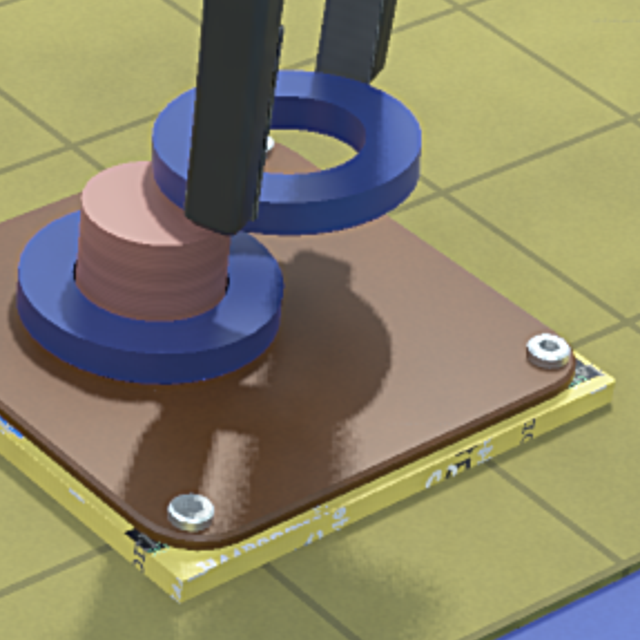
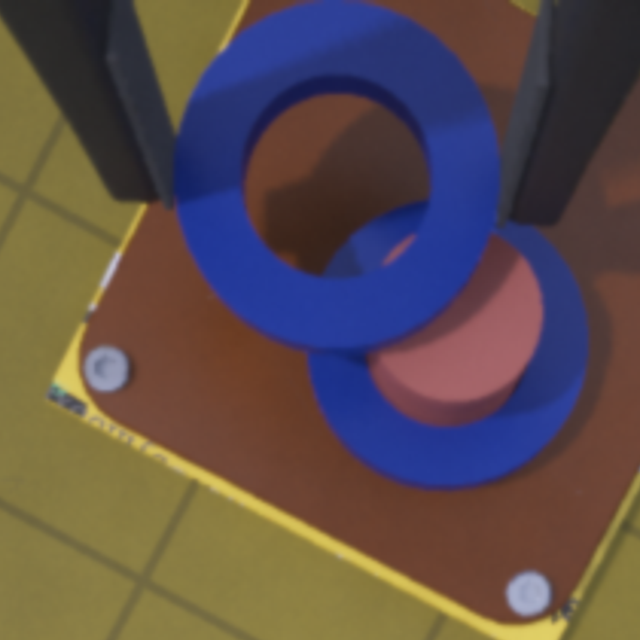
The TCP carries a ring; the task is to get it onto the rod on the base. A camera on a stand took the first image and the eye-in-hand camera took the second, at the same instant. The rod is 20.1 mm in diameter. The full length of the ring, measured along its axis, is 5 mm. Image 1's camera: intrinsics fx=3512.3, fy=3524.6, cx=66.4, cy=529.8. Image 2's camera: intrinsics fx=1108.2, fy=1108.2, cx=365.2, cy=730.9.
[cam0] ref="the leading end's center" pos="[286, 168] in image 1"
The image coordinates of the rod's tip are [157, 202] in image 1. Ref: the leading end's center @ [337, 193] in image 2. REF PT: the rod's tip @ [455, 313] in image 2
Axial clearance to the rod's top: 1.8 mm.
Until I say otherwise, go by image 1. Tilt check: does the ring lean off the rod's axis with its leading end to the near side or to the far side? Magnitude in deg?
2.5° to the near side
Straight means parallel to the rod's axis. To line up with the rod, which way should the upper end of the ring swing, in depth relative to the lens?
Toward the lens
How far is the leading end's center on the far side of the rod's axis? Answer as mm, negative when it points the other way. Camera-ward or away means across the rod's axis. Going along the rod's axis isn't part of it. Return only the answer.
9
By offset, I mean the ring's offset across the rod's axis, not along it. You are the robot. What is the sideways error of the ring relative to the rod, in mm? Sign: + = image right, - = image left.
+16 mm
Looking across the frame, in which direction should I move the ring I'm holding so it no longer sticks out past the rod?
To the left.
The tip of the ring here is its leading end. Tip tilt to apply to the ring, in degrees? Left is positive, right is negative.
+4.7°
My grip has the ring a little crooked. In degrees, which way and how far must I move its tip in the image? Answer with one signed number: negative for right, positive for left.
4.7°
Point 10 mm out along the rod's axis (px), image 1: [163, 137]
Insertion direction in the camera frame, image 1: [-0.06, 0.78, 0.62]
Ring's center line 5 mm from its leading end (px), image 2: [336, 178]
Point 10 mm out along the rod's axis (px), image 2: [463, 282]
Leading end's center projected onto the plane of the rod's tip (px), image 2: [338, 200]
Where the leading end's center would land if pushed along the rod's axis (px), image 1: [284, 179]
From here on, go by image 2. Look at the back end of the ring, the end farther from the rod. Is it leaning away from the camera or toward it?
Toward it
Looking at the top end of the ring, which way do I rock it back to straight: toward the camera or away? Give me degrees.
Away from the camera, 5.3°
